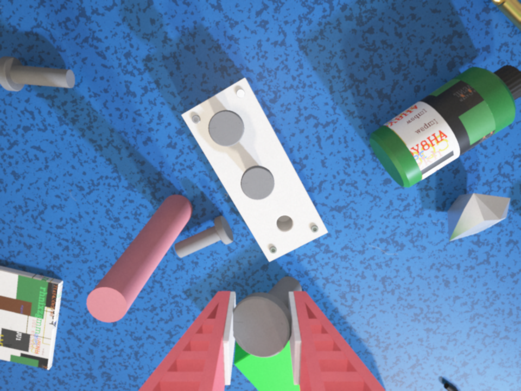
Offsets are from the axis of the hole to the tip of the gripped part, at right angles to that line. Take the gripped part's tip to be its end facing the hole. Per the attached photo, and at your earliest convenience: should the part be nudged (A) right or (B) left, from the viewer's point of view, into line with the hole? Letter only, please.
A
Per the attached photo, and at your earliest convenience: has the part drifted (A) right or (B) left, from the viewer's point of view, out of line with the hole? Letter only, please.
B
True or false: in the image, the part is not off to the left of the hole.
False
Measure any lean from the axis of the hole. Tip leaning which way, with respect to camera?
Away from the camera.
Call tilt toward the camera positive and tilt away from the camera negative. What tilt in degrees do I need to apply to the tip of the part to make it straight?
+14°
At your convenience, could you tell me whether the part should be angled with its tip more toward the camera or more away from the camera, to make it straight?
Toward
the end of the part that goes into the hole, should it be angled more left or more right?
left
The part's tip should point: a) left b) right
a
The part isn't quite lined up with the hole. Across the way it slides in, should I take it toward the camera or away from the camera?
away
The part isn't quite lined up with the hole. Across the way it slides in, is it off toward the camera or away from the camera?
toward
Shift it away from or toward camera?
Away
